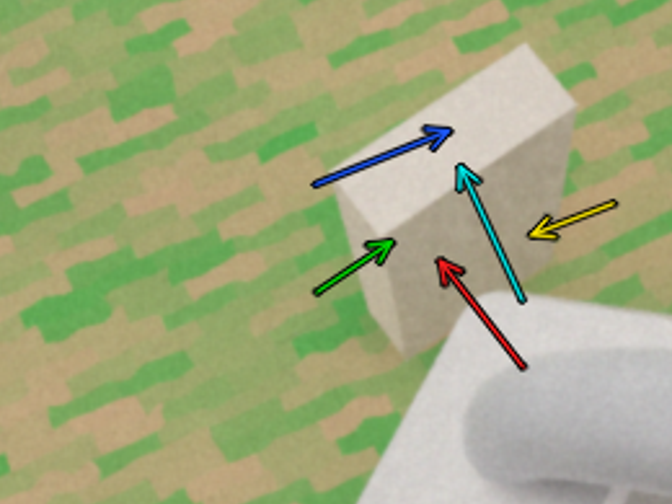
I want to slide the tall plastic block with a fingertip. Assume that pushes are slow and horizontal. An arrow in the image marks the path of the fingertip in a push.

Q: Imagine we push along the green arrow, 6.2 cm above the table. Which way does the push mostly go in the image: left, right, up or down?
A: right

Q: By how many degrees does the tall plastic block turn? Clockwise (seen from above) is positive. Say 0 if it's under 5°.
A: 0
